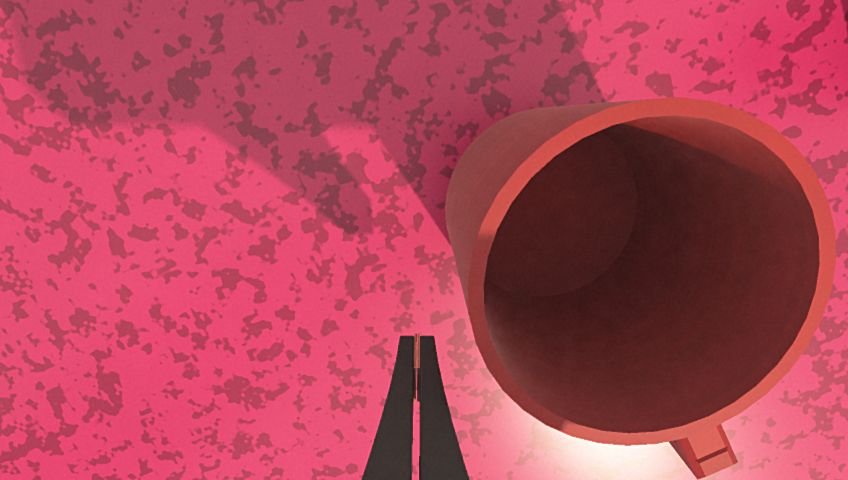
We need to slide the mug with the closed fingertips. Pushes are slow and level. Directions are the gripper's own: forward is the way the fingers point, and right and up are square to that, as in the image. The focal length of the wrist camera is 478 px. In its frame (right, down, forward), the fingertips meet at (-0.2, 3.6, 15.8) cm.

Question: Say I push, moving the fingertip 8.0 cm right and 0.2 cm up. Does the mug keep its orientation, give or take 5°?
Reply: No

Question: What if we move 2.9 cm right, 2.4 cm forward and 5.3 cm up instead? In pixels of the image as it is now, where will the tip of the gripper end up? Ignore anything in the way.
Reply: (505, 174)

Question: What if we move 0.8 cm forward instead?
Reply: (417, 334)
